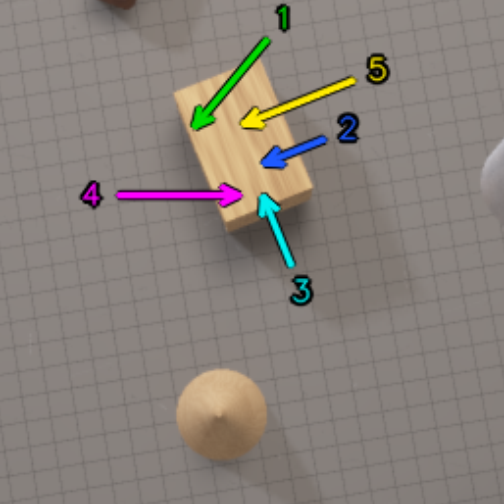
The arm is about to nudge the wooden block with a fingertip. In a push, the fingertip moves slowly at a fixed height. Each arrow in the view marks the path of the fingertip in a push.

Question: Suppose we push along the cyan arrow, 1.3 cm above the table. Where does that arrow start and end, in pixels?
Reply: From [291, 264] to [263, 197]

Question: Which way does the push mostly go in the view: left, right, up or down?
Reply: up

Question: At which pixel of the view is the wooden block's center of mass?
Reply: [243, 147]

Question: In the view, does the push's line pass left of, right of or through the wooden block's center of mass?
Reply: Through it

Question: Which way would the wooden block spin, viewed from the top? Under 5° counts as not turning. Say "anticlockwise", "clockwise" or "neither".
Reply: neither
